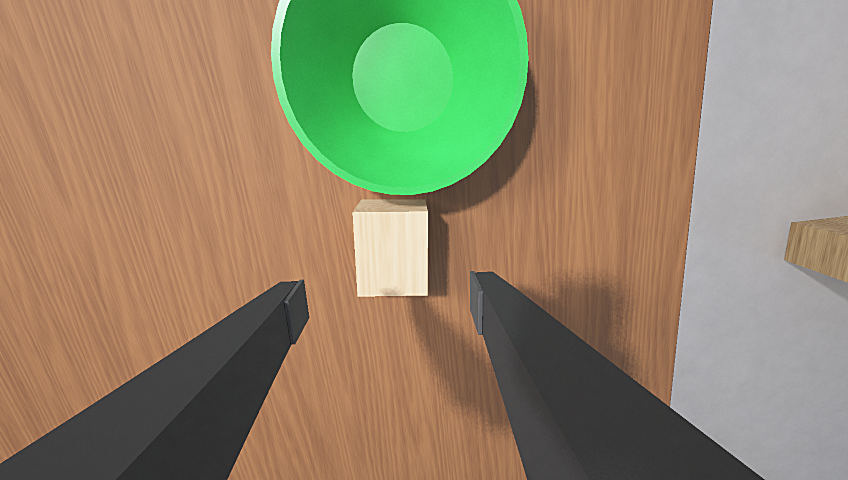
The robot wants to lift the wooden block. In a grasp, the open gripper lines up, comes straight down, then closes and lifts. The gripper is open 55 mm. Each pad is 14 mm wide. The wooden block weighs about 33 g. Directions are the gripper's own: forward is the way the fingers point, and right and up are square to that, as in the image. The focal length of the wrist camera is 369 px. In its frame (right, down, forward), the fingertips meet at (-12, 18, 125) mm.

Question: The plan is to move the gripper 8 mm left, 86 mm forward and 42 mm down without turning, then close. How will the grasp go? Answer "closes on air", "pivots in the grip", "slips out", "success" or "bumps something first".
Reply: closes on air

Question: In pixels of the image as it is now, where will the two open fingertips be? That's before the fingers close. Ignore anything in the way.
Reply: (342, 299) and (434, 295)
